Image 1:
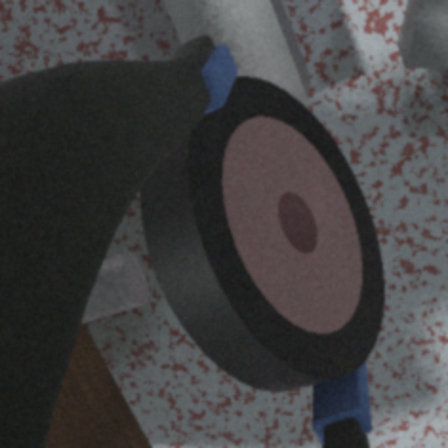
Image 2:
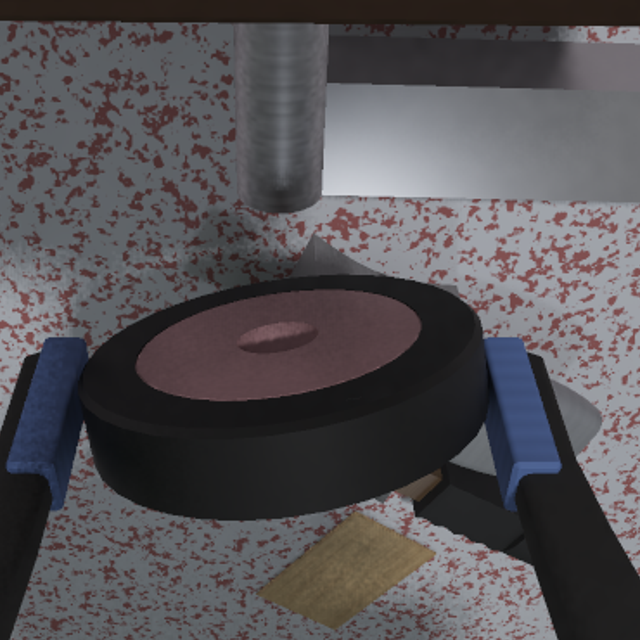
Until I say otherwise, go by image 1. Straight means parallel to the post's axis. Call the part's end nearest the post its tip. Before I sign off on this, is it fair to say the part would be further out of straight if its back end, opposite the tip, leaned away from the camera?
No
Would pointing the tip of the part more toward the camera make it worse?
No
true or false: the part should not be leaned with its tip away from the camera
true
